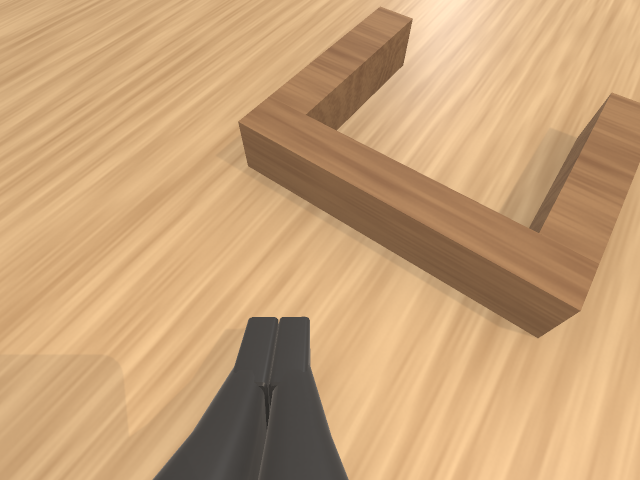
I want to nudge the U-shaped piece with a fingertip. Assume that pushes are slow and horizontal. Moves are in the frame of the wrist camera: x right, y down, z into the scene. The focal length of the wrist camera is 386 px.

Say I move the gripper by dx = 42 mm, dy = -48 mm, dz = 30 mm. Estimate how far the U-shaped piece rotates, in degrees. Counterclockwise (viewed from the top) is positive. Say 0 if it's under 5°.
0

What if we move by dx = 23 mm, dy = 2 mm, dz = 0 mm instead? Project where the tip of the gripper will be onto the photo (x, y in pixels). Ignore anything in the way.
[365, 350]

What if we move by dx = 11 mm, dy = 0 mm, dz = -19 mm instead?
[320, 367]

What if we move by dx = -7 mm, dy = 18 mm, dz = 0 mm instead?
[252, 410]

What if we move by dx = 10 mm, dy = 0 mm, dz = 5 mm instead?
[318, 339]
